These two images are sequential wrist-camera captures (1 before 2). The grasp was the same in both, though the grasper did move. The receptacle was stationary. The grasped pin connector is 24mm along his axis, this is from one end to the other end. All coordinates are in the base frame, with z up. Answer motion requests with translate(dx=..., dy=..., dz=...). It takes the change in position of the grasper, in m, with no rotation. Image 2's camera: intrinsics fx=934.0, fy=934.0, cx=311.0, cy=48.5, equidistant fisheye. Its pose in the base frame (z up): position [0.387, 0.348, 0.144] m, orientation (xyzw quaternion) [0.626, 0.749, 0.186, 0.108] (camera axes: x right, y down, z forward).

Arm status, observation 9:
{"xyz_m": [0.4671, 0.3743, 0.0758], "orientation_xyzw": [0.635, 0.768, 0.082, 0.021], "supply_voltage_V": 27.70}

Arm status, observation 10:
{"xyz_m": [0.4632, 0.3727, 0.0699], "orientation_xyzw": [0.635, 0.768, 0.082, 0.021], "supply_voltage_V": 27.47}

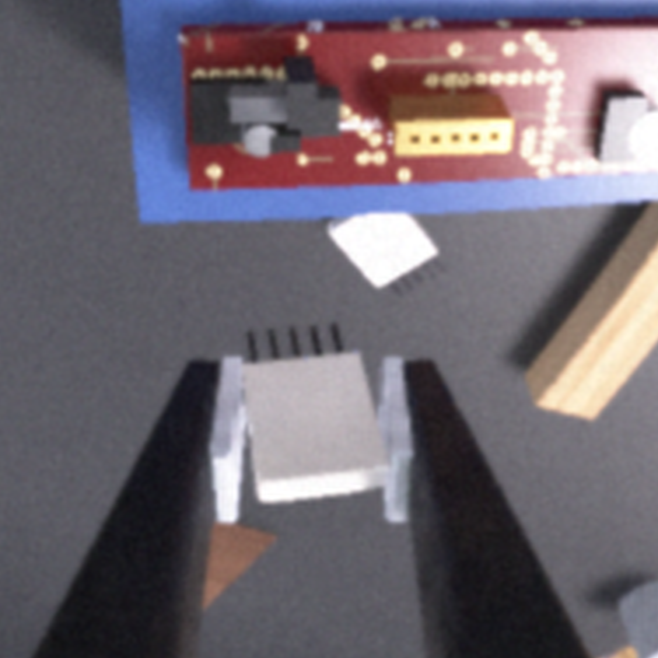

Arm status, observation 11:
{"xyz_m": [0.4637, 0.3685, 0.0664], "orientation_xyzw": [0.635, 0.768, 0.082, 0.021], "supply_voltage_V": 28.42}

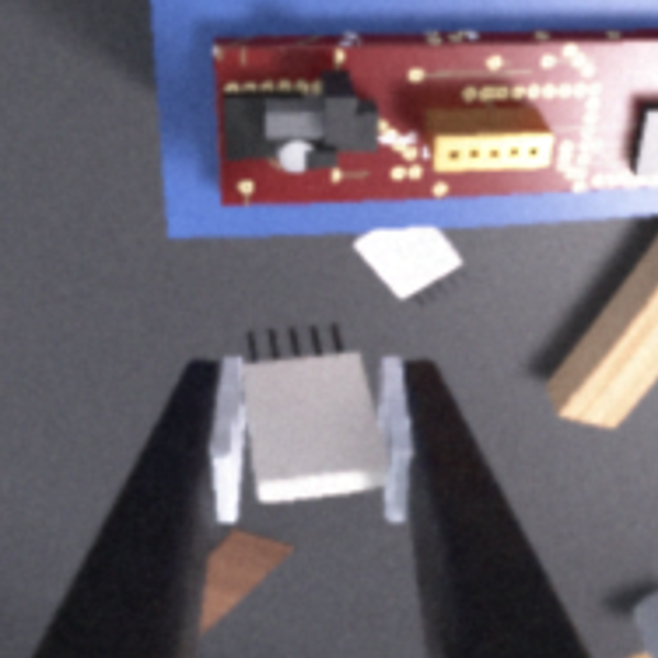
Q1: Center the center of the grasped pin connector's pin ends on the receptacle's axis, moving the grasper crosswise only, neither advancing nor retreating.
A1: translate(dx=-0.0225, dy=0.0218, dz=0.0000)

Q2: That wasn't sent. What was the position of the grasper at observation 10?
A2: [0.4632, 0.3727, 0.0699]

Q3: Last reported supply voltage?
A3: 28.42 V
